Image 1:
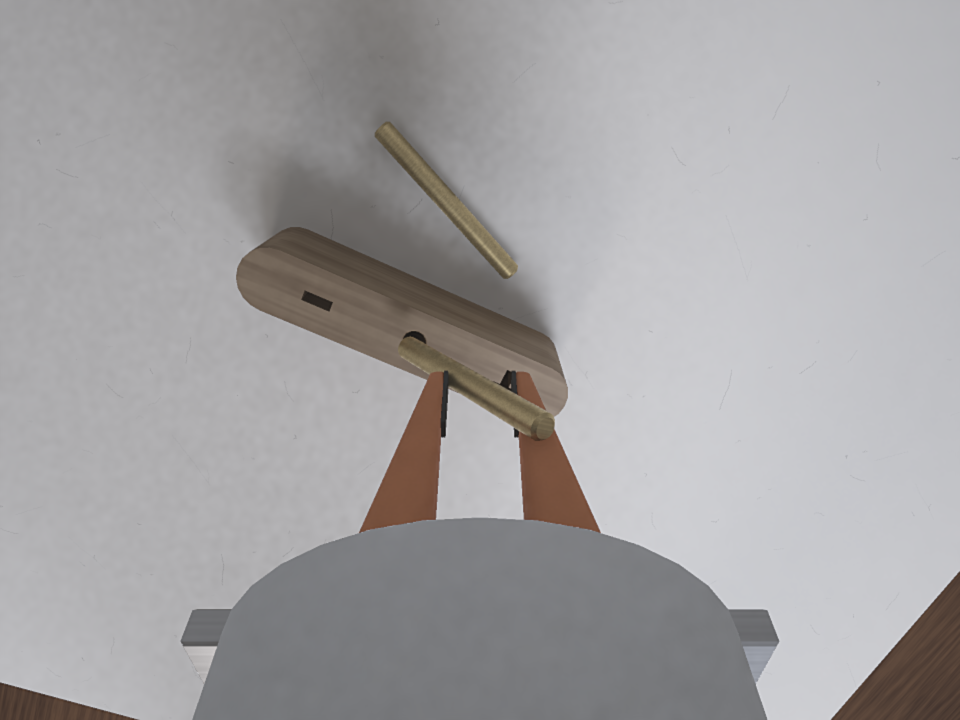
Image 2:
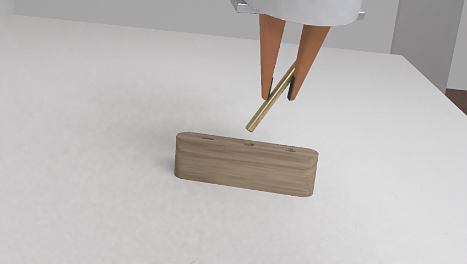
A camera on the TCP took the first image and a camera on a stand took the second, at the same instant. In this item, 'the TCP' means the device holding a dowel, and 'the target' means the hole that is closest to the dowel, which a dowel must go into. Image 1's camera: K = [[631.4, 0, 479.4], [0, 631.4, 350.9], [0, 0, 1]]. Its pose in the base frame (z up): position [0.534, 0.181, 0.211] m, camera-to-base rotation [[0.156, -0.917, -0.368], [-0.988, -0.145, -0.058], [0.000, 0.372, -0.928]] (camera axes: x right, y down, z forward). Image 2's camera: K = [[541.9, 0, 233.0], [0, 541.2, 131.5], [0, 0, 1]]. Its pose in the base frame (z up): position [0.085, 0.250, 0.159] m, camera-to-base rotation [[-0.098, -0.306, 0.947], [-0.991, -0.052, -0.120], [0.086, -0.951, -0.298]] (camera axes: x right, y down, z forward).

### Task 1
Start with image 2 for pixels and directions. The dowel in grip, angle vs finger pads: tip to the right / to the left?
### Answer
left
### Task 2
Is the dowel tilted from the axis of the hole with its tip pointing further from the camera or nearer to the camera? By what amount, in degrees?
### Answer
14° nearer
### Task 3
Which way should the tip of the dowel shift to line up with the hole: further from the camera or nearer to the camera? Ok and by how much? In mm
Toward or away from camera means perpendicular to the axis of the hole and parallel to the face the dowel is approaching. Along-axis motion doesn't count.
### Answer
2.0 mm nearer
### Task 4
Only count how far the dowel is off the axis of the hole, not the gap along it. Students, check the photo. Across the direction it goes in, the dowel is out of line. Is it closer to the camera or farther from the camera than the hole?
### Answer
Farther
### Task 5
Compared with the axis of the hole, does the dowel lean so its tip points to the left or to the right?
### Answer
left
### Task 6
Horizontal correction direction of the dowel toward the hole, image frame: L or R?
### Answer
R
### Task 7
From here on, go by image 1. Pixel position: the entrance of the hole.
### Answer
(414, 342)
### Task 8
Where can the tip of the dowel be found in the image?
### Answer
(407, 347)
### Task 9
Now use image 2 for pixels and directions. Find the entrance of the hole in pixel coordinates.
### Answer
(249, 144)
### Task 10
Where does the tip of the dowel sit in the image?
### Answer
(248, 130)
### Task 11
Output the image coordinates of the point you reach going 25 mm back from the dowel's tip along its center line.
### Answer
(268, 103)
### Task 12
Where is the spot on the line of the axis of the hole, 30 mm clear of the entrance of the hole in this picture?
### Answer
(252, 105)
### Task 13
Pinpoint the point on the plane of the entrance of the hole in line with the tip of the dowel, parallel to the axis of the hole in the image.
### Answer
(246, 143)
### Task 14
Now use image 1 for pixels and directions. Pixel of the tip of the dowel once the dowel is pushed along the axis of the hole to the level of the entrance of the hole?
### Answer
(410, 335)
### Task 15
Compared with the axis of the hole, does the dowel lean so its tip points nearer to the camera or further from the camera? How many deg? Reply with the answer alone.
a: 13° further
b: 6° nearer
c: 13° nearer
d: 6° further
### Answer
a
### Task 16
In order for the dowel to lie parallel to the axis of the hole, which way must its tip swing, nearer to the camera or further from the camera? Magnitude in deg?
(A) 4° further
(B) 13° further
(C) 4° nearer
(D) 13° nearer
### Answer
D
